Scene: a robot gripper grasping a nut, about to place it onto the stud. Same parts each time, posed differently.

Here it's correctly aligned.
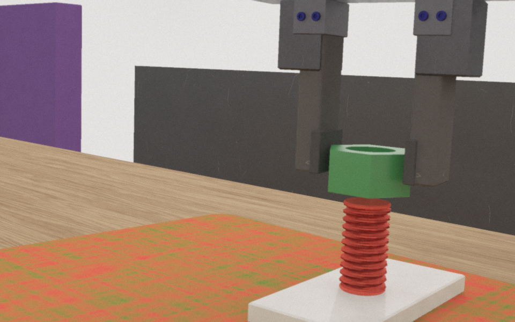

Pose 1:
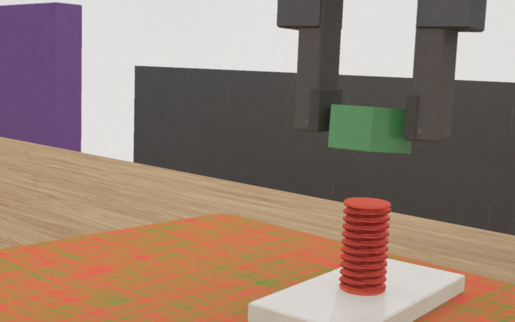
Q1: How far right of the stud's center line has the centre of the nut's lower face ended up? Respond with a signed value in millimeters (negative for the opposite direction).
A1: -1.0
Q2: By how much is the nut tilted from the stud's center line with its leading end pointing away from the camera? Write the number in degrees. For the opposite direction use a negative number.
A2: -4
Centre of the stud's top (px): (367, 201)
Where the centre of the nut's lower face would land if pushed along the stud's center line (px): (365, 202)

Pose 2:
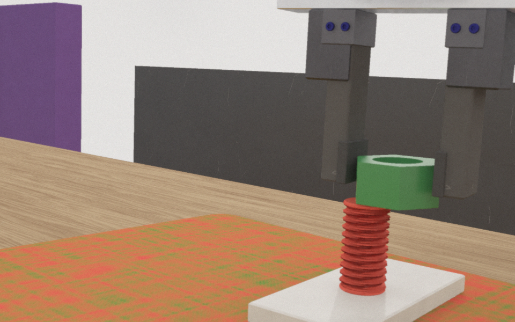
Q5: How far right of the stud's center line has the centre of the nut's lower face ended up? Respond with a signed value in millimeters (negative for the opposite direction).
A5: +13.6
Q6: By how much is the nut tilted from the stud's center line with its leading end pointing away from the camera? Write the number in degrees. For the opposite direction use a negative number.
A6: 0
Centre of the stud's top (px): (367, 201)
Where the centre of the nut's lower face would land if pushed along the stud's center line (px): (395, 203)

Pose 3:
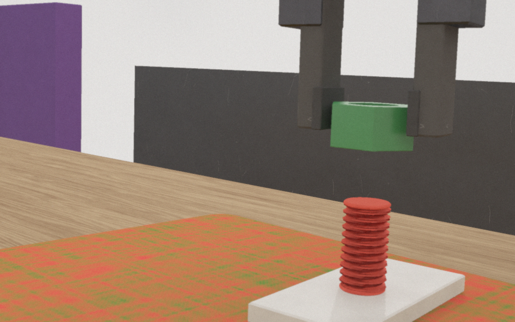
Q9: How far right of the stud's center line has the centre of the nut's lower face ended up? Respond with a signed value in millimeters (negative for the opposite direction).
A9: 0.0
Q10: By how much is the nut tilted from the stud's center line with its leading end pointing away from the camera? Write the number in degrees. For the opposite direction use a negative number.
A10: 0
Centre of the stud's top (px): (367, 201)
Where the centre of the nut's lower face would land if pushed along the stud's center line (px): (367, 201)

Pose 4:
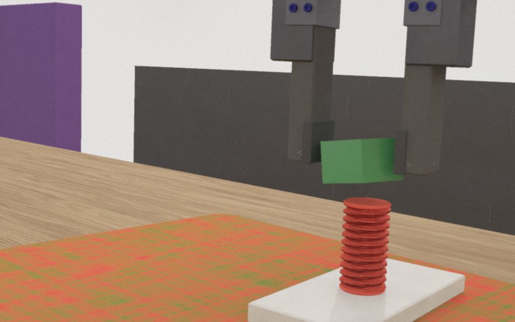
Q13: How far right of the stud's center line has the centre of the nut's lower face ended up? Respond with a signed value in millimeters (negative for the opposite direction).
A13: -2.9
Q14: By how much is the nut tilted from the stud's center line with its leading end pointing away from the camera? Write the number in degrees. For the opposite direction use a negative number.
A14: -6
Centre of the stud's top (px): (367, 201)
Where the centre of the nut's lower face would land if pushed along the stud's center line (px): (361, 200)

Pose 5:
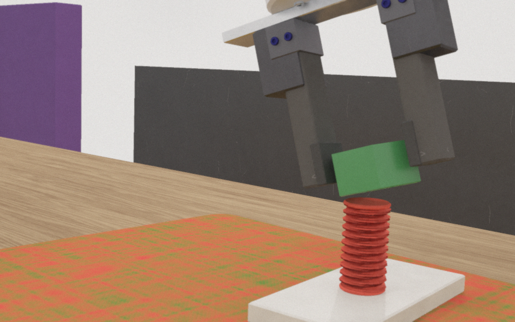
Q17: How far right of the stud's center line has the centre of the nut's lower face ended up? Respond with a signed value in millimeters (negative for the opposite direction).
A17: +5.5
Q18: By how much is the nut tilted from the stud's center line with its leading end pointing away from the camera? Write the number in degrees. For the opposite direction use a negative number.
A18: -10
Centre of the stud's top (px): (367, 201)
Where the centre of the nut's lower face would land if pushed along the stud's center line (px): (378, 202)

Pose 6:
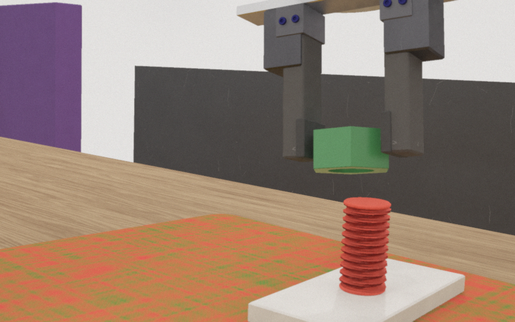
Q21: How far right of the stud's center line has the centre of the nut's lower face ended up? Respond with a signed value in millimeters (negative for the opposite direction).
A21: -9.2
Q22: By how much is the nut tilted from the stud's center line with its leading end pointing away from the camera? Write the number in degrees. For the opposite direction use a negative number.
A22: -13
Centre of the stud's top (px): (367, 201)
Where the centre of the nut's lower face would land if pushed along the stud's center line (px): (349, 190)

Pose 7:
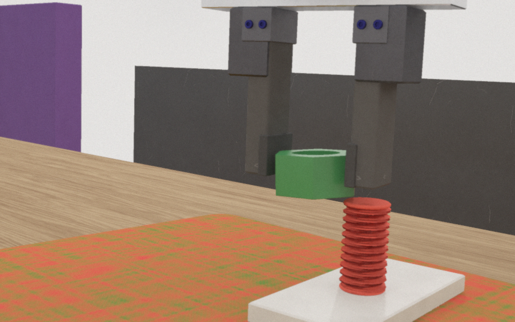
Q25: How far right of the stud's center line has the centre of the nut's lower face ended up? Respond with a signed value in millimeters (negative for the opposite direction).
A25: -25.6
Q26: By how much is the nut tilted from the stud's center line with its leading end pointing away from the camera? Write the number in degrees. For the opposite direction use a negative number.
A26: -1
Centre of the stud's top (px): (367, 201)
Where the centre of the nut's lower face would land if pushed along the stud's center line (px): (315, 195)
